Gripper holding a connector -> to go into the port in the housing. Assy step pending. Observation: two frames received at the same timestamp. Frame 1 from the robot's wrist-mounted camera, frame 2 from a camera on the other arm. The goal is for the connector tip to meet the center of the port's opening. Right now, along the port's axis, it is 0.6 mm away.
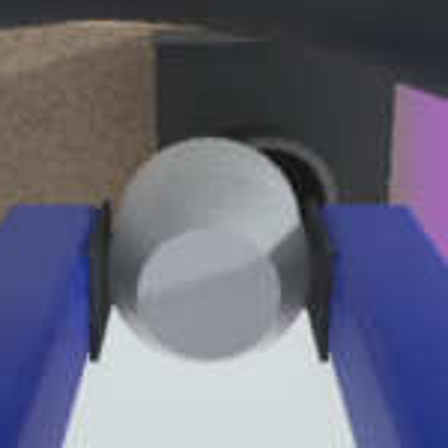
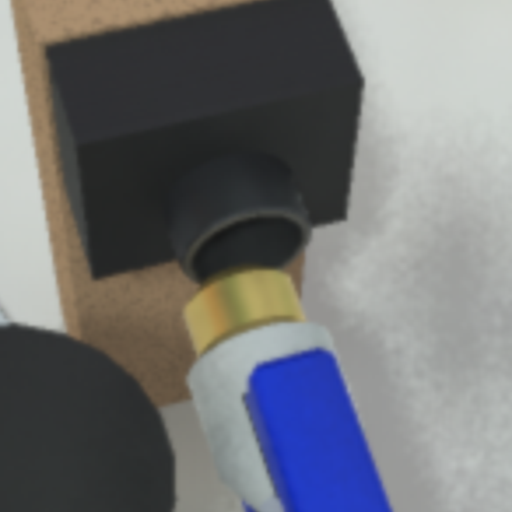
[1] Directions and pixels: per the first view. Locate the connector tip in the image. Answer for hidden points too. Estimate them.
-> (209,195)
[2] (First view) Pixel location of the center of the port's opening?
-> (266,208)
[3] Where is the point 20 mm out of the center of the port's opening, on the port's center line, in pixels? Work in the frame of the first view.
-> (286,252)
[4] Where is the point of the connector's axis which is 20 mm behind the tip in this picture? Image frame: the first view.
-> (209,239)
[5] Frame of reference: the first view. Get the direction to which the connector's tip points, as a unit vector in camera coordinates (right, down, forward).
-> [0.00, -0.30, 0.95]
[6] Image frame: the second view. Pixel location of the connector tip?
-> (233,285)
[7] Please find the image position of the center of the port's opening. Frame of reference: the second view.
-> (247,250)
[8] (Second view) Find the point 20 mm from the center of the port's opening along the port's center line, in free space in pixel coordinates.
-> (285,355)
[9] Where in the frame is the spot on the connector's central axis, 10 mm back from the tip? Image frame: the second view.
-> (251,338)
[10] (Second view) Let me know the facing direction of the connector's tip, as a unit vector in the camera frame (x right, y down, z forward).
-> [-0.31, -0.88, 0.37]
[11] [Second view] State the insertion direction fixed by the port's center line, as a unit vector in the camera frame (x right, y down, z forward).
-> [-0.30, -0.85, 0.43]
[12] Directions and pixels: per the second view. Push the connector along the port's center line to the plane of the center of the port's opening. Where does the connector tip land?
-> (232,282)
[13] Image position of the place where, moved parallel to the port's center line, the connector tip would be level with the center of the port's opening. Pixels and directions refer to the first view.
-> (208,194)
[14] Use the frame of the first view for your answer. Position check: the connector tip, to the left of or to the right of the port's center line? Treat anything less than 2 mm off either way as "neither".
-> left
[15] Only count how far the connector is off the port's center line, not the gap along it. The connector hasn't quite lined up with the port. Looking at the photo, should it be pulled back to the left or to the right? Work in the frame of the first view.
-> It should be pulled back to the right.
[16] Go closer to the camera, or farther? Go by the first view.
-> Farther.
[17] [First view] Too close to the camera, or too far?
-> Too close.
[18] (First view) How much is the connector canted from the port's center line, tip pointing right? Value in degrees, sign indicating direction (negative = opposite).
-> 4
